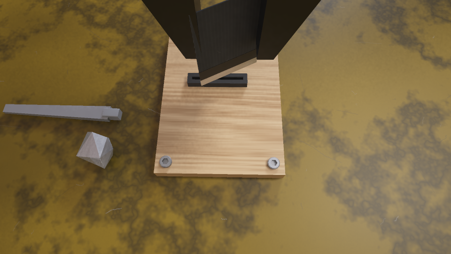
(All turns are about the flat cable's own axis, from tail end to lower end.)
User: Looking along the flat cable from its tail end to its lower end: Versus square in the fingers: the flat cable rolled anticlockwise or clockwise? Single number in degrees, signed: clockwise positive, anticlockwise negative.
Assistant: -27
